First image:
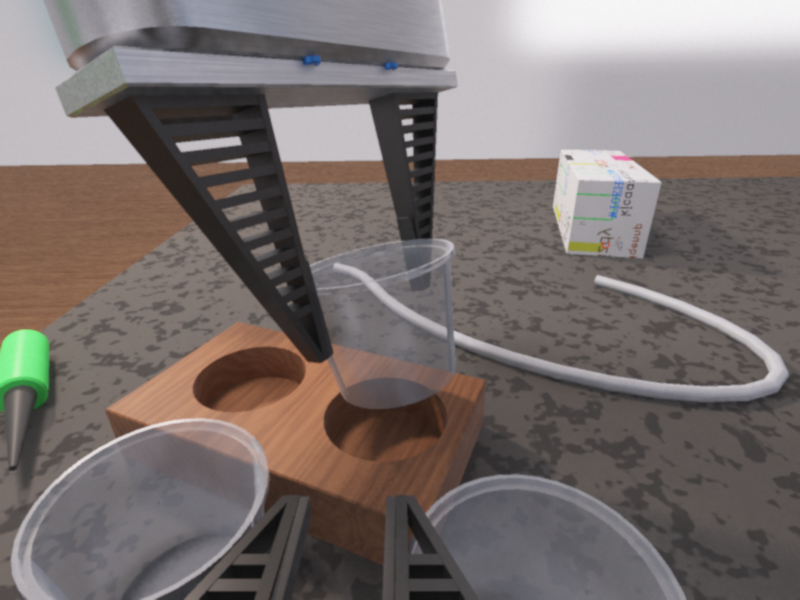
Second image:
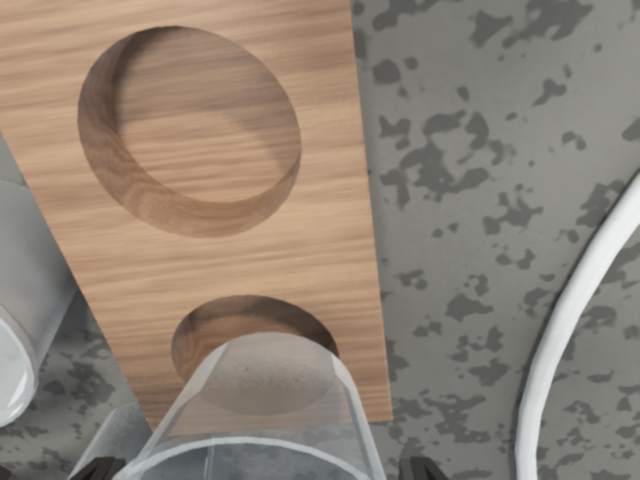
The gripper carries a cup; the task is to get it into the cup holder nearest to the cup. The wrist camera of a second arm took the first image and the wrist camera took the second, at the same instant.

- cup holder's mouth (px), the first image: (385, 414)
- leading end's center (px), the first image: (397, 376)
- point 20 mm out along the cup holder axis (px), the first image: (383, 365)
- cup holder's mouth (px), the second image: (255, 360)
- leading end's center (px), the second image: (273, 407)
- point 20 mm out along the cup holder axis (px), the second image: (242, 429)
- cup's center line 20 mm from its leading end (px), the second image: (264, 474)
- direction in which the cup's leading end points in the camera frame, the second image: [0.00, -0.32, 0.95]
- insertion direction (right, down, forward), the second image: [0.03, -0.54, 0.84]
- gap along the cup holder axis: 12.9 mm
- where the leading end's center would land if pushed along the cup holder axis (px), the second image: (278, 365)
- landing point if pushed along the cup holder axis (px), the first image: (398, 406)

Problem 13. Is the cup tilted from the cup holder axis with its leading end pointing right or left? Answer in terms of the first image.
right

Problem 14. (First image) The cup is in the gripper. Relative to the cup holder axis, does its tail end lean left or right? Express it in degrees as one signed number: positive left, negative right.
11

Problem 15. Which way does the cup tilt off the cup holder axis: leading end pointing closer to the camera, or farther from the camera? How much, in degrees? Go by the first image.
closer, 9°

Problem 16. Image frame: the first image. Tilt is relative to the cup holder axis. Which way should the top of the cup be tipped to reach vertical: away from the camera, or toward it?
toward

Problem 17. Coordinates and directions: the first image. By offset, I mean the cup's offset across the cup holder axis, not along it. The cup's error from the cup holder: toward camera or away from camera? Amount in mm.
Away from camera, 3.9 mm.
